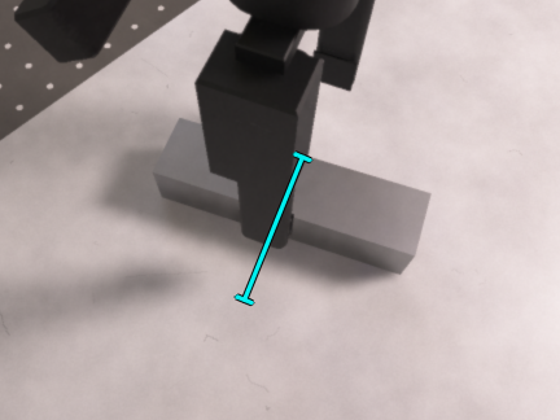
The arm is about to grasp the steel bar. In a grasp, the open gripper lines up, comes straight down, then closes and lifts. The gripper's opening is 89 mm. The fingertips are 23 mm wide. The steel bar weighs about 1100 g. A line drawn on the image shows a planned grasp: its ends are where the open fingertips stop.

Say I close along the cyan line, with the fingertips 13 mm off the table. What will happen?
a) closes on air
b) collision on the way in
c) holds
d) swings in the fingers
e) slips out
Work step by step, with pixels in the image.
Open fingertips: [244, 299] and [302, 157]
Way in: clear.
The fingers overlap it by 15 mm from their tips.
Width at the pads: 36 mm
Once gripped, the pads press on it head-on.
Weight: about 1100 g
Center of mass: [288, 195], 1 mm horizontally from the middle of where it's gripped
The pads can hold that.
Answer: c
